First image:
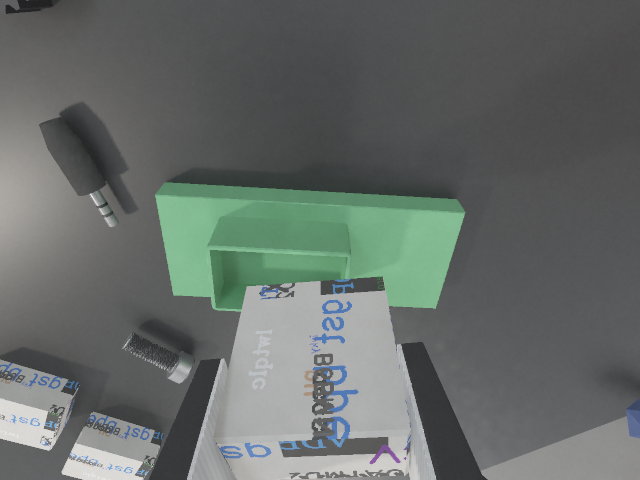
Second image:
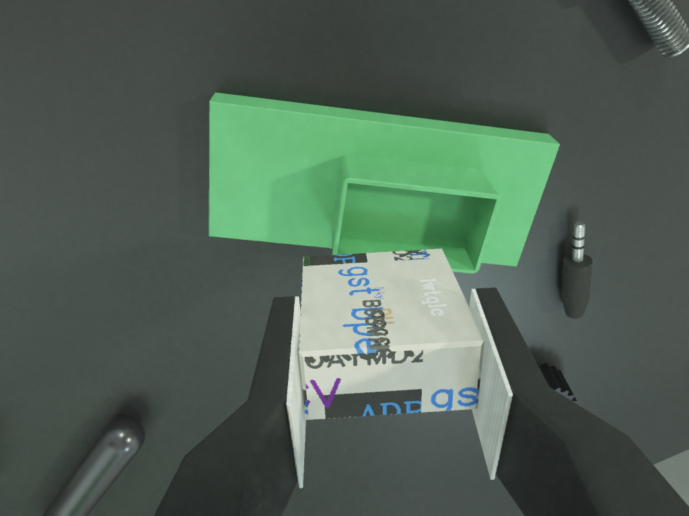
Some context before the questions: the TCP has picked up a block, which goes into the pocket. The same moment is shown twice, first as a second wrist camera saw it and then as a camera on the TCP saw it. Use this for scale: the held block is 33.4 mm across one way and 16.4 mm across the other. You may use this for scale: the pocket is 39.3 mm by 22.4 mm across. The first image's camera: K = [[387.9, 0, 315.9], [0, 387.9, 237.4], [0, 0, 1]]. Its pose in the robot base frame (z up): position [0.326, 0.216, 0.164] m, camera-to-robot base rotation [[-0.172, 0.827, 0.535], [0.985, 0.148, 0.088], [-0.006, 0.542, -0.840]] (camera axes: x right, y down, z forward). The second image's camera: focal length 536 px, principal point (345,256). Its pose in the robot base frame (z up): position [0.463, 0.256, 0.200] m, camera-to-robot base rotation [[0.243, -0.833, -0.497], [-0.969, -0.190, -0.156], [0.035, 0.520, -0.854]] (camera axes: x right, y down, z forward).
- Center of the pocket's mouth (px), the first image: (278,283)
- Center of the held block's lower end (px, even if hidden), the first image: (317,302)
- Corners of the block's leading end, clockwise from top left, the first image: (250,286), (379,276), (380,318), (262,325)
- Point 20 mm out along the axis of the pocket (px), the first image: (271,333)
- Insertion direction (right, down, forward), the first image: [0.01, -0.54, 0.84]
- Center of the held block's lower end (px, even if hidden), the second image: (373,280)
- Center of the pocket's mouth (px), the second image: (414,229)
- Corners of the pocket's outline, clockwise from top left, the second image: (347,182), (496,199), (474,270), (336,257)
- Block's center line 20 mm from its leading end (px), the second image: (381,327)
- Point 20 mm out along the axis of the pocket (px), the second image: (427,269)
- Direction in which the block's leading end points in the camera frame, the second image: [-0.05, -0.46, 0.89]
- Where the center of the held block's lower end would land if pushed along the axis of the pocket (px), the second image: (368,248)
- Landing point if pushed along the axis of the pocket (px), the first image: (317,266)
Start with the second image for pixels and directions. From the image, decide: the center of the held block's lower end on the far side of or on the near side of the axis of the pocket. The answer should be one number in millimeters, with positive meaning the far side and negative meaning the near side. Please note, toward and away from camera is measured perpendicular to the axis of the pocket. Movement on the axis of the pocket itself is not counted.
2.9
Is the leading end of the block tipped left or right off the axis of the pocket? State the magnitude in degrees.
Left, 2°
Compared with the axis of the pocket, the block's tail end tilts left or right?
Right
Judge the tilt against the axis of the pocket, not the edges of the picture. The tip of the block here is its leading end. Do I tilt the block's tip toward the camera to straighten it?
Yes.
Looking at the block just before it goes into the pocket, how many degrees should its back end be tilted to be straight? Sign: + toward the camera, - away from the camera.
-4°
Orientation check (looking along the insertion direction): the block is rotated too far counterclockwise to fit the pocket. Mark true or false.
True
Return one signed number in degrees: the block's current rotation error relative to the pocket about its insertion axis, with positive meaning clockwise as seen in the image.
-10
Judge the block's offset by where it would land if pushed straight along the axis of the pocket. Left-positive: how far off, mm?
13.3 mm
